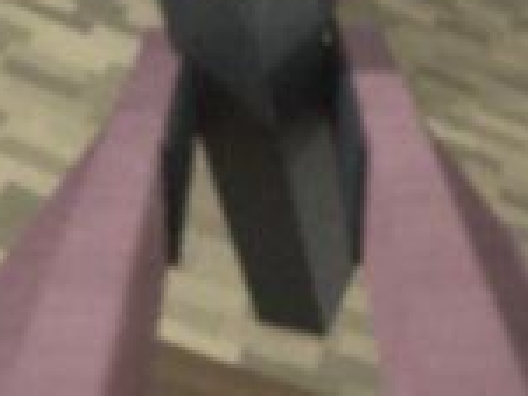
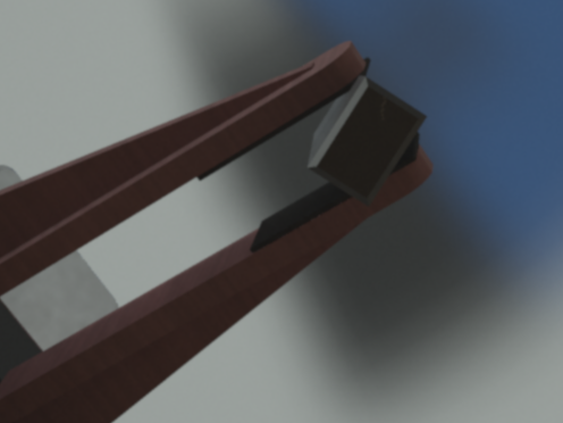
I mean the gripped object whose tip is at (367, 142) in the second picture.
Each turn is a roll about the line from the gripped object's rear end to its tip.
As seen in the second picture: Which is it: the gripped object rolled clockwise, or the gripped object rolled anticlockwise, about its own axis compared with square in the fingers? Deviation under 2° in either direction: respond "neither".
Anticlockwise

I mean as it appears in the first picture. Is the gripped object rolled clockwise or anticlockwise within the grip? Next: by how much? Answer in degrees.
23° clockwise

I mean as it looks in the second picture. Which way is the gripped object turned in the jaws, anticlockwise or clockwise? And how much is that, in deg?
23° anticlockwise

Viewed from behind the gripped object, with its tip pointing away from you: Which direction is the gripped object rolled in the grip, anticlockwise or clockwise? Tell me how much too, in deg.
23° clockwise

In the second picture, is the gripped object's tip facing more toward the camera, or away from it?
Toward
